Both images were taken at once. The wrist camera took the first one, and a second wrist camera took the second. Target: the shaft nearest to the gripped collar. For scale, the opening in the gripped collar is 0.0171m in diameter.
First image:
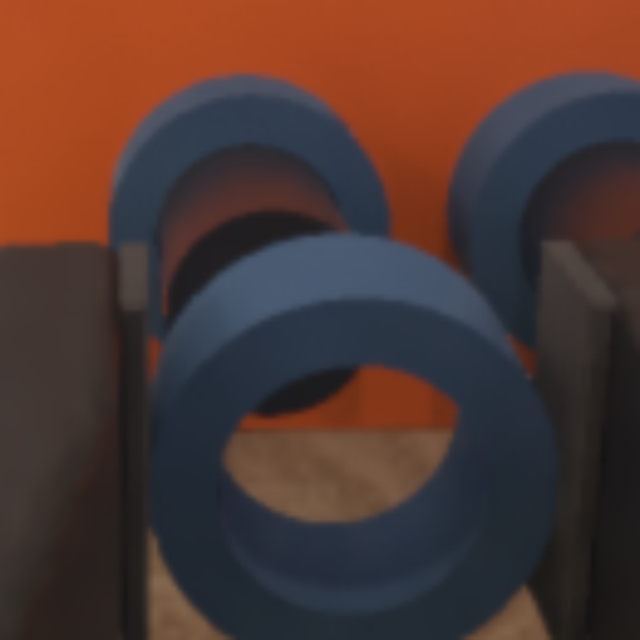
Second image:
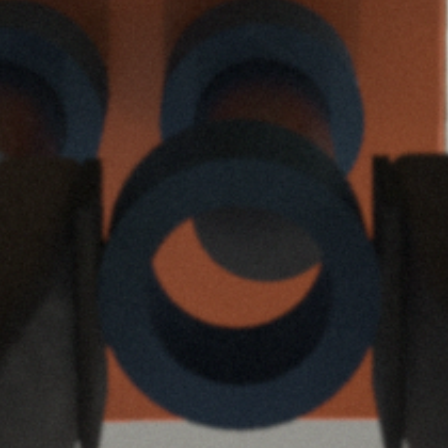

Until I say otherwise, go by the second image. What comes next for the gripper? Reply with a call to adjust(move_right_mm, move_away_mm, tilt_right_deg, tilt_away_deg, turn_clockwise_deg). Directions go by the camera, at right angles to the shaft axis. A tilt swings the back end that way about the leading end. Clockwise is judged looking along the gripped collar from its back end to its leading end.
adjust(3.3, 3.0, -1, 4, 0)
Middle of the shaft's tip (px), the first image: (271, 315)
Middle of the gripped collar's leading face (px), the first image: (333, 411)
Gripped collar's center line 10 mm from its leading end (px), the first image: (346, 467)
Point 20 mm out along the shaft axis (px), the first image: (291, 389)
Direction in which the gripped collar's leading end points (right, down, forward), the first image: [0.03, -0.38, 0.93]
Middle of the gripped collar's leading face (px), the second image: (236, 244)
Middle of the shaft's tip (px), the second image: (267, 211)
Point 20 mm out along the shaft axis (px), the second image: (272, 291)
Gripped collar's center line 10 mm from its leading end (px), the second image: (238, 280)
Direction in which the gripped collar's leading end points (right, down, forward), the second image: [0.01, -0.13, 0.99]
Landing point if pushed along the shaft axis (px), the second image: (236, 186)
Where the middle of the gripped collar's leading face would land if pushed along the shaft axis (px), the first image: (313, 352)
